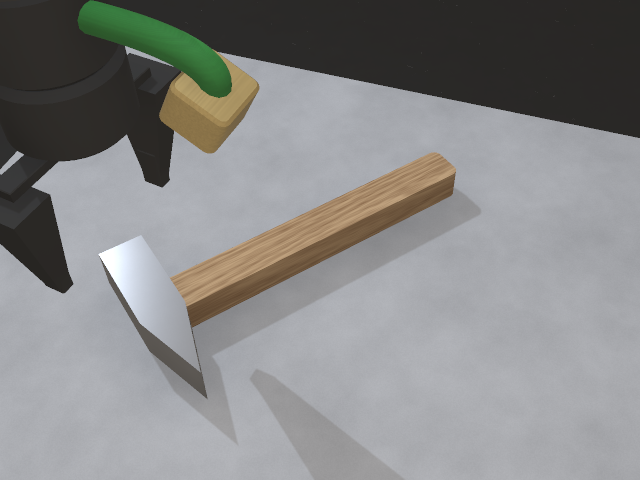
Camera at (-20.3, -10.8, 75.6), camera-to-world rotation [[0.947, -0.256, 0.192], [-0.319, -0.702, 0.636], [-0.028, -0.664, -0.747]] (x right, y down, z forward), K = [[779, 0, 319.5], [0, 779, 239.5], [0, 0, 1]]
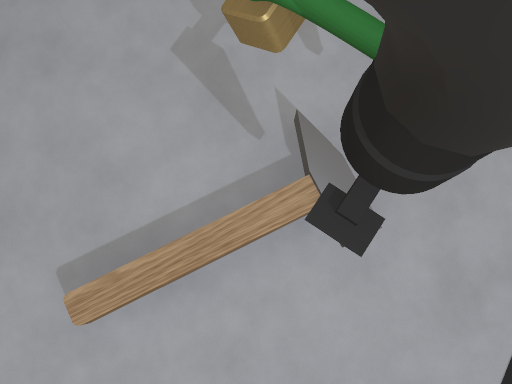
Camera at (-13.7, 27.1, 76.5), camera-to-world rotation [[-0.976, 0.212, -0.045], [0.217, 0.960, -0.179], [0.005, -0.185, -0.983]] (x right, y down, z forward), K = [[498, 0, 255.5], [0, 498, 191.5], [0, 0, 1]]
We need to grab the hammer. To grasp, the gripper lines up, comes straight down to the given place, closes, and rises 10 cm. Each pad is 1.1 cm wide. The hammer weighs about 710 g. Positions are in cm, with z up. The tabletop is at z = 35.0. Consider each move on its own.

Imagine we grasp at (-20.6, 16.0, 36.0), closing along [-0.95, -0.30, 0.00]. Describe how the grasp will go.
It swings in the fingers, since they grip too far from its center of mass.

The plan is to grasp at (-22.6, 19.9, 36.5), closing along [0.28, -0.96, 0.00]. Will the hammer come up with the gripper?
No.

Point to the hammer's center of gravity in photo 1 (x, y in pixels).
(173, 297)
